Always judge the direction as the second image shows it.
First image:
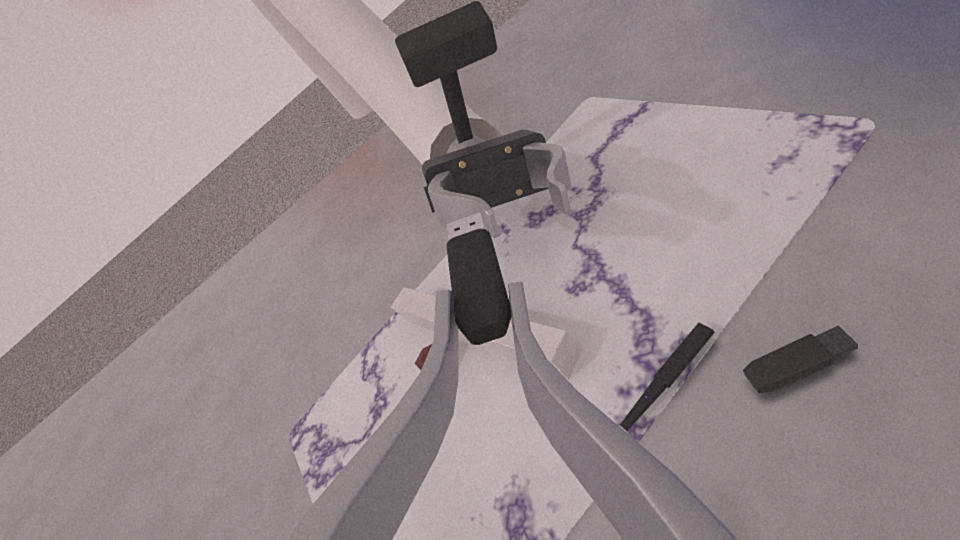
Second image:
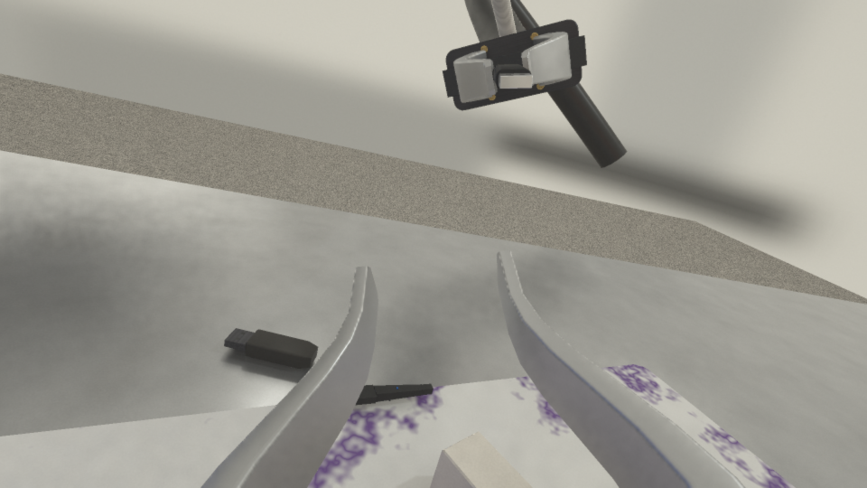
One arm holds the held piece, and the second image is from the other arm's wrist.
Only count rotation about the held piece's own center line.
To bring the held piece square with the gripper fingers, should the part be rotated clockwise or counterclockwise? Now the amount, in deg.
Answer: 12° counterclockwise
